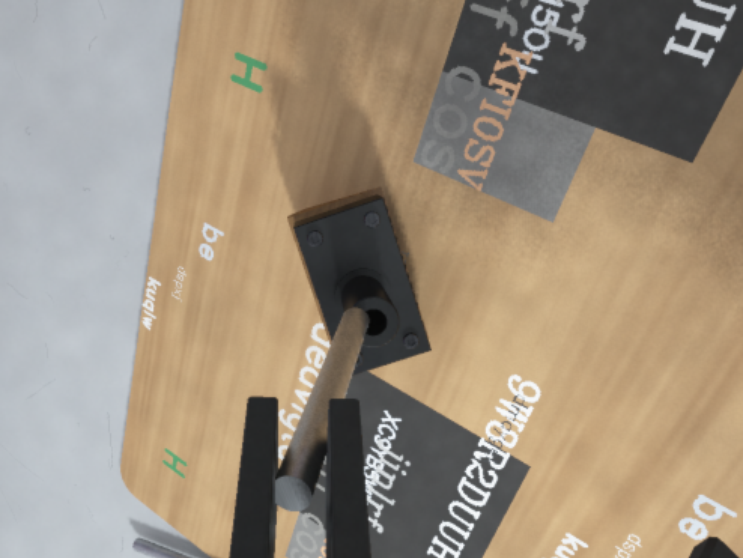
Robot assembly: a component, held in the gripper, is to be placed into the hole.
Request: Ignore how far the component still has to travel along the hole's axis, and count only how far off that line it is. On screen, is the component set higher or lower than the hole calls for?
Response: higher
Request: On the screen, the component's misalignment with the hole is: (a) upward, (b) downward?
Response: (a) upward
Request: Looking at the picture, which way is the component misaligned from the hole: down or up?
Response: Up
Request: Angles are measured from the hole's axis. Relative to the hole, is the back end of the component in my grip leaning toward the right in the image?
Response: No
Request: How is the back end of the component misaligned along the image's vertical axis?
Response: Tilted down
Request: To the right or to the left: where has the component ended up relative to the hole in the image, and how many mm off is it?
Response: To the left, 5 mm
